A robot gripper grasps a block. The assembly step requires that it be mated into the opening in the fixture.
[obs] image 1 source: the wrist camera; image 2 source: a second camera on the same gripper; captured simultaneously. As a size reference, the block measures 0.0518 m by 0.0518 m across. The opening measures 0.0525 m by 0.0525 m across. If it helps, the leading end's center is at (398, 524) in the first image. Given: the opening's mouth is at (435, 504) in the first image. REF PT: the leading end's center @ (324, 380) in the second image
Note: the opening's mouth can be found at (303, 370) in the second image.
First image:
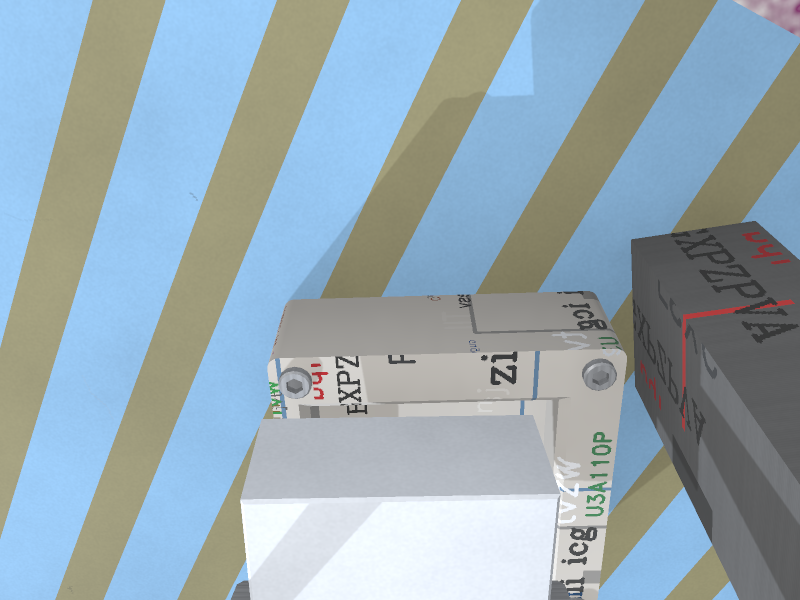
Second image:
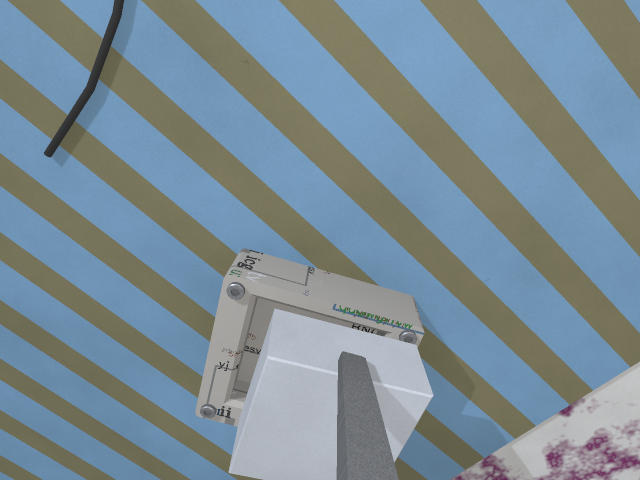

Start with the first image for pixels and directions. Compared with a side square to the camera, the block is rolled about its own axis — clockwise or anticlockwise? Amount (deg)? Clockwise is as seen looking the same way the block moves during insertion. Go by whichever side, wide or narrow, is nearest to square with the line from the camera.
Clockwise, 1 degree
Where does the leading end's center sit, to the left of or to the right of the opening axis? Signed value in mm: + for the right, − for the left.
-8
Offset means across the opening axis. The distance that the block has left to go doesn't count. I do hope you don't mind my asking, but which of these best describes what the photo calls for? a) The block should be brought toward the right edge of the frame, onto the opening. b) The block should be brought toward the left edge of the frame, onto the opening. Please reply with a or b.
a
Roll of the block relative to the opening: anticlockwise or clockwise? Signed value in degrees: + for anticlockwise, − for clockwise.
-2
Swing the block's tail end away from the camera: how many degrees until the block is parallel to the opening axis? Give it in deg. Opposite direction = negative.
+4
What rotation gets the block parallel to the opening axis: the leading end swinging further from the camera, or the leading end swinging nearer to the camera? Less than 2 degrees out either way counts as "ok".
Nearer
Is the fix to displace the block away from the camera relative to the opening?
Yes
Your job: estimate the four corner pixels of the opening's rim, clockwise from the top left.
(308, 411), (560, 405), (546, 585), (327, 590)
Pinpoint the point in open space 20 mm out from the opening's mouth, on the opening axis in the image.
(440, 574)
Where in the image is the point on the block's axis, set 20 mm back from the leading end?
(400, 597)
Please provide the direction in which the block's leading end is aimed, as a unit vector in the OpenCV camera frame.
[-0.03, -0.39, 0.92]
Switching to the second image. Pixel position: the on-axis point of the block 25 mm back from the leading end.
(325, 436)
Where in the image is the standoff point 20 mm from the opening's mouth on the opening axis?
(298, 406)
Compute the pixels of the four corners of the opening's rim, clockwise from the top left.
(254, 299), (386, 335), (346, 431), (228, 401)
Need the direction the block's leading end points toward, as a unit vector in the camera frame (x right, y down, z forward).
[-0.02, -0.44, 0.90]
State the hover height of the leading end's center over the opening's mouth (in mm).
13 mm
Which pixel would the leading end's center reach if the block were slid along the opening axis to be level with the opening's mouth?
(325, 359)
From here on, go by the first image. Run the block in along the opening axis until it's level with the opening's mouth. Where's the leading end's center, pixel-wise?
(398, 481)
